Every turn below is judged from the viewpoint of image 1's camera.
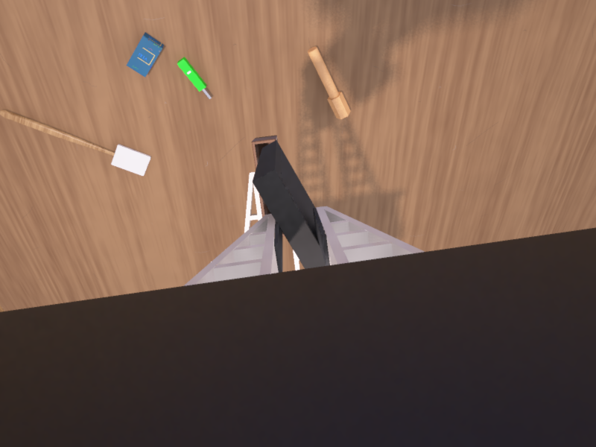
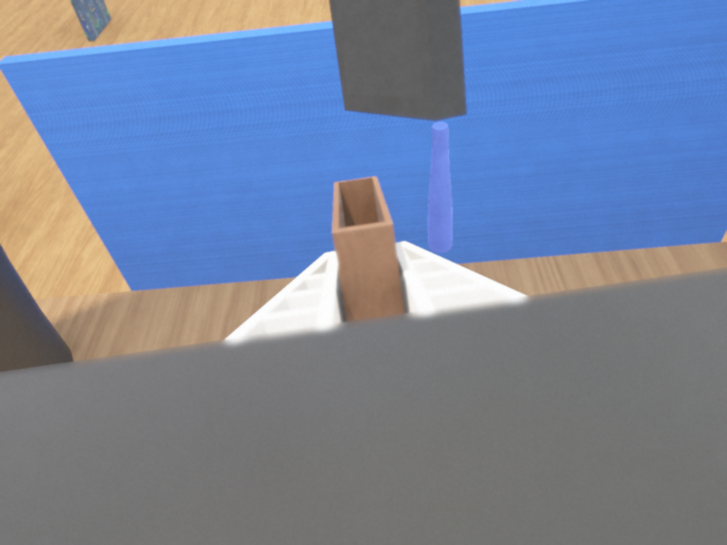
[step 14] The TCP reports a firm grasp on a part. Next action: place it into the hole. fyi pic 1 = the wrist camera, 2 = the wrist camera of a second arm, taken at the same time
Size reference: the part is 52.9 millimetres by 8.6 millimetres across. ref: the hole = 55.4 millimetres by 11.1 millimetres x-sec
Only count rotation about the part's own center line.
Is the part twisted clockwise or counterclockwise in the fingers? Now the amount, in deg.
21.8° counterclockwise

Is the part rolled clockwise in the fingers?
no
